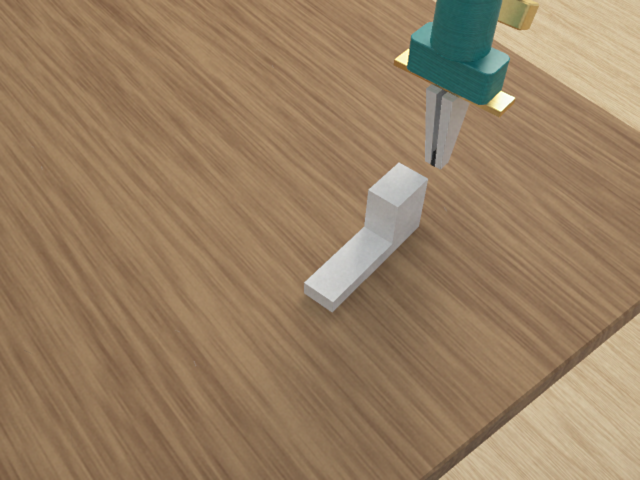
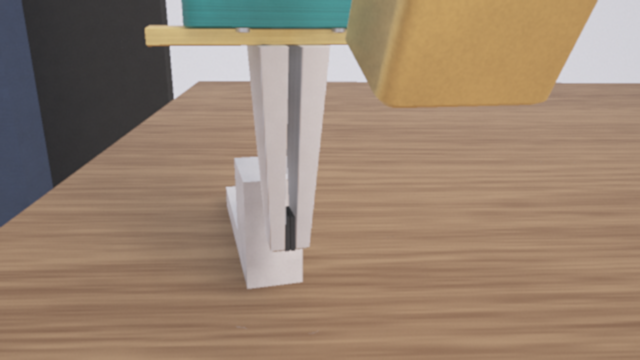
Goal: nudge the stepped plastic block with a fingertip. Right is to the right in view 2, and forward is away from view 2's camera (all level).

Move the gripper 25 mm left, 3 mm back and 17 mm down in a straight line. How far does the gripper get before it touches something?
All the way
